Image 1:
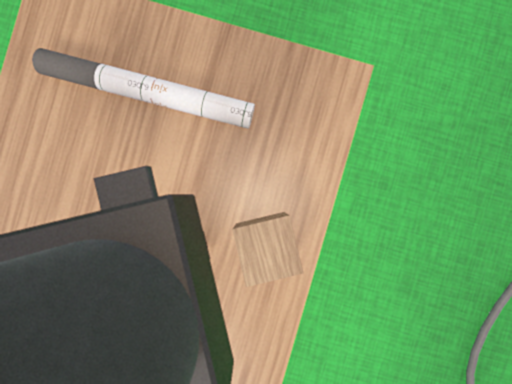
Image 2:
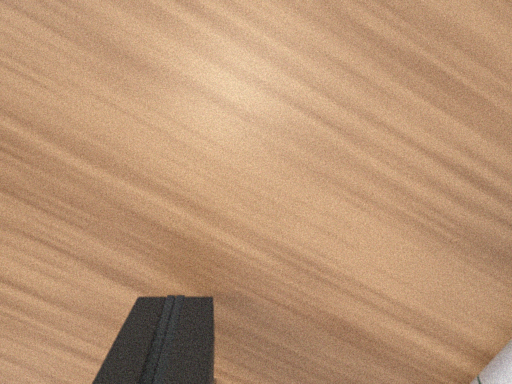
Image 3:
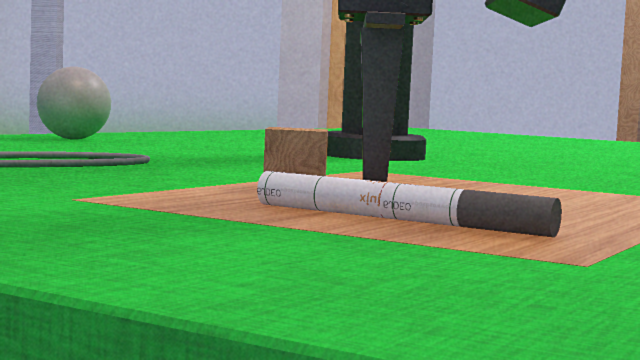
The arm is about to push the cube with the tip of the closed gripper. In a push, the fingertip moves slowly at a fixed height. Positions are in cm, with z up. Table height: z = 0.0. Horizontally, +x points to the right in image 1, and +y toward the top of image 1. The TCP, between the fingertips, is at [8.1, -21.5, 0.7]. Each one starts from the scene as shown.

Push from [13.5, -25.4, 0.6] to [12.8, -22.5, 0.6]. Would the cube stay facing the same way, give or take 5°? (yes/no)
yes

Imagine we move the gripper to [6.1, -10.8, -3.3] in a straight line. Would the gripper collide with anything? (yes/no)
yes

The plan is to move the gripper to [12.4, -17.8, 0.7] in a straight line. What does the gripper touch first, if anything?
The cube
